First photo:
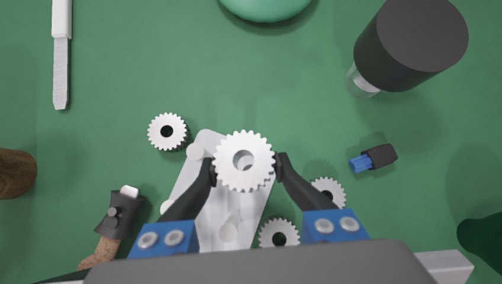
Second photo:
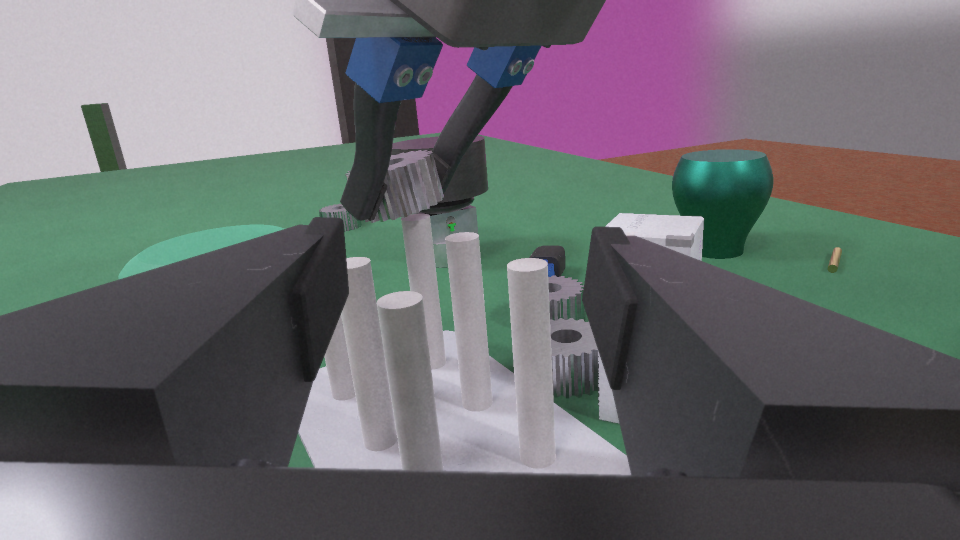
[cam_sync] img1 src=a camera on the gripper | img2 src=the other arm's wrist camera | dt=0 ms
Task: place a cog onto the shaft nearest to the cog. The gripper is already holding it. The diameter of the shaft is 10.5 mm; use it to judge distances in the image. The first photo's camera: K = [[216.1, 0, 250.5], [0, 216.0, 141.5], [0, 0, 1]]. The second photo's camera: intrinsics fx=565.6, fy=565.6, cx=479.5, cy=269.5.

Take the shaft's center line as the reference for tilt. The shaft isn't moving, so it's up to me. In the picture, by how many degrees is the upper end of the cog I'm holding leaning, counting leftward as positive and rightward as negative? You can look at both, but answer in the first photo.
7°
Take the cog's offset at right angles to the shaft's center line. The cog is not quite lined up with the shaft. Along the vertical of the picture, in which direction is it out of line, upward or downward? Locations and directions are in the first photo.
Upward
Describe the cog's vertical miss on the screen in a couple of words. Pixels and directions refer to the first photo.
Too far up
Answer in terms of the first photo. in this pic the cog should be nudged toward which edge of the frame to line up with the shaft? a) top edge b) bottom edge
b
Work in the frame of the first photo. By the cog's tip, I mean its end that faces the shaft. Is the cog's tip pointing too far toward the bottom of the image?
Yes
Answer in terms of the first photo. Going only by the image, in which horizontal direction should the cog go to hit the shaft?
Rightward
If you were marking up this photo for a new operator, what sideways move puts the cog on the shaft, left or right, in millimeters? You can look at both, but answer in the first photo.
Right, 2.0 mm
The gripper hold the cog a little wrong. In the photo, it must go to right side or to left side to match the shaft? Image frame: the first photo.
Right side
